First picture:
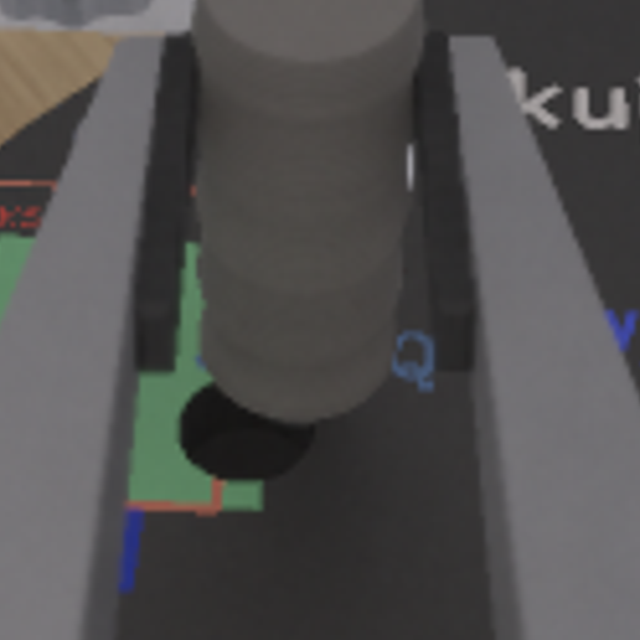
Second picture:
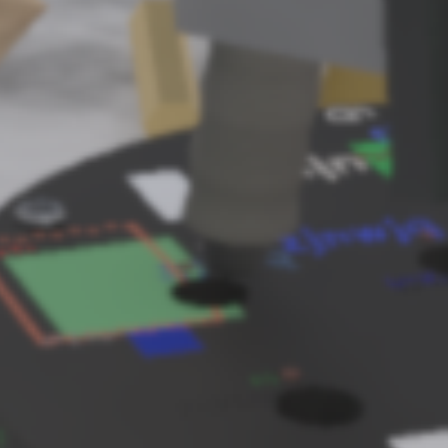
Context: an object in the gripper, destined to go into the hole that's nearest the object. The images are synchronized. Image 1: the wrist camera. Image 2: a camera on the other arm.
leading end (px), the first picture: (296, 385)
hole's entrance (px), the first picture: (245, 427)
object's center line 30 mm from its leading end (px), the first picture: (305, 109)
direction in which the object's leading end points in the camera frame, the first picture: [-0.02, 0.64, 0.77]
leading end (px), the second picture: (231, 263)
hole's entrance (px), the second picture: (209, 292)
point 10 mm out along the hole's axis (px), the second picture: (214, 212)
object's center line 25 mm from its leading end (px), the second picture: (264, 63)
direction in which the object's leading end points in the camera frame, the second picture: [-0.02, 0.80, 0.60]
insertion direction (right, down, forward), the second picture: [0.04, 0.86, 0.51]
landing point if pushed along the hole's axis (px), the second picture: (230, 282)
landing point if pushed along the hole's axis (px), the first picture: (296, 407)
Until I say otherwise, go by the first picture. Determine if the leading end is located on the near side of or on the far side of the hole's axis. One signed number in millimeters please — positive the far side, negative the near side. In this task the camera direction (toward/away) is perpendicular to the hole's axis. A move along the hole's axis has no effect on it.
2
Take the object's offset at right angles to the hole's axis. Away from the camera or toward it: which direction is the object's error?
Away from the camera.
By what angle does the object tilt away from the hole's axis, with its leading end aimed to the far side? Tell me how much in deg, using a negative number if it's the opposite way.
7
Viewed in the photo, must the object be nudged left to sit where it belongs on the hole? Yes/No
Yes
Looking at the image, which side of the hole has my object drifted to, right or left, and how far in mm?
Right, 4 mm
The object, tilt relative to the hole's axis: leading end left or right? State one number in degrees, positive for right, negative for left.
-1
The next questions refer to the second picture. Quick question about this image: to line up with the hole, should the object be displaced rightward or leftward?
It should be displaced leftward.
